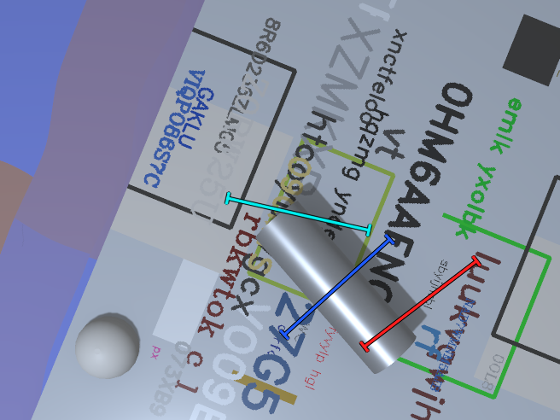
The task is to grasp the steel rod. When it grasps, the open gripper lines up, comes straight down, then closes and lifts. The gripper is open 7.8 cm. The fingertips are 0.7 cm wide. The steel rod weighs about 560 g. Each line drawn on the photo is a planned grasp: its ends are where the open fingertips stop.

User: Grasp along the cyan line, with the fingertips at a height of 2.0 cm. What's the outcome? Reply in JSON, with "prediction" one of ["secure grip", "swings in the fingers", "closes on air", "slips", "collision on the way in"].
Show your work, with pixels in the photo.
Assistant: Open fingertips: [227, 198] and [368, 230]
Way in: clear.
The fingers overlap it by 1.1 cm from their tips.
They meet a corner or a slope.
That's too steep for friction to hold.
Answer: {"prediction": "slips"}
